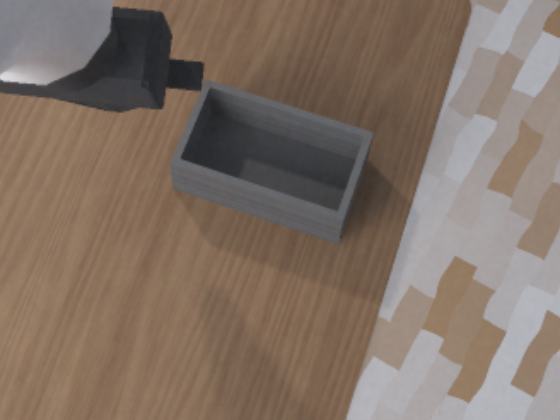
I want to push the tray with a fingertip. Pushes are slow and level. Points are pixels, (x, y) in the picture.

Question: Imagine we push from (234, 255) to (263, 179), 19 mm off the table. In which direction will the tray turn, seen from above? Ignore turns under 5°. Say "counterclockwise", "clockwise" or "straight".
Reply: straight
